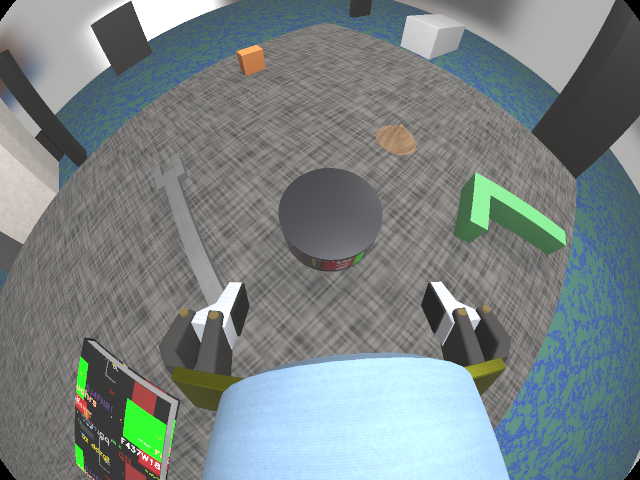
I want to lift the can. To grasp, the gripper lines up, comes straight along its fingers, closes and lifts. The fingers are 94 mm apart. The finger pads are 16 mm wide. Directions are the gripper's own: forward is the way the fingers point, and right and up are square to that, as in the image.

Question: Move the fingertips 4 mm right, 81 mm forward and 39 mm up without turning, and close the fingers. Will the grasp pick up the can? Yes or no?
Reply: No
